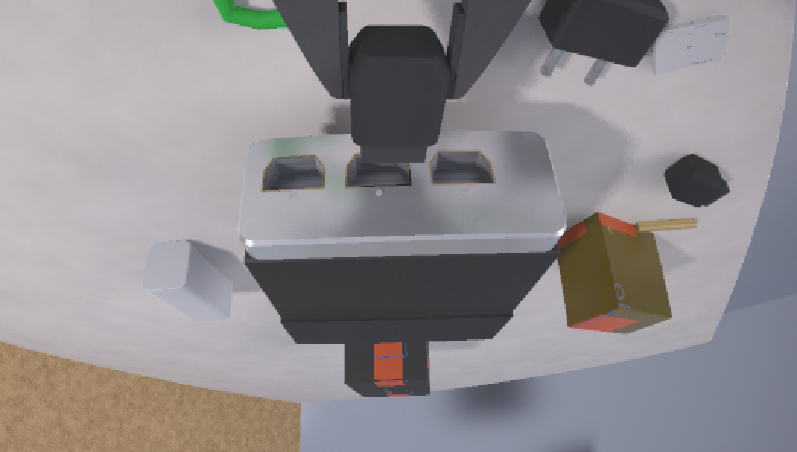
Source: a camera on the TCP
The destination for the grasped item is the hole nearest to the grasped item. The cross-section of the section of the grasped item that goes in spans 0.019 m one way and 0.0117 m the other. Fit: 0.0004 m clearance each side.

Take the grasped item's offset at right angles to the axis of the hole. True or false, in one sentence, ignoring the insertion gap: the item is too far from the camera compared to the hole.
True, it is too far from the camera.
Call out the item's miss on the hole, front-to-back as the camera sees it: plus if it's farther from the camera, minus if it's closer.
+1 mm
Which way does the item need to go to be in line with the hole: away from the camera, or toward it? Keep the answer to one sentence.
It needs to go toward the camera.
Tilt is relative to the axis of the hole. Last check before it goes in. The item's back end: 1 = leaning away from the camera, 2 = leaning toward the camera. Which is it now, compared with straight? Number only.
1
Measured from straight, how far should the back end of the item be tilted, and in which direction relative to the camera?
3°, toward the camera
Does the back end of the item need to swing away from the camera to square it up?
No
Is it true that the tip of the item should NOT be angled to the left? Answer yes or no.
yes
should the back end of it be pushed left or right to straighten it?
left
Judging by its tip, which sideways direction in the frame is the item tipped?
Left
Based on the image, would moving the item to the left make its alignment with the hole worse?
No
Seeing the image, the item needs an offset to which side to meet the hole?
The left
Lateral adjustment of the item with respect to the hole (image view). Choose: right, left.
Left
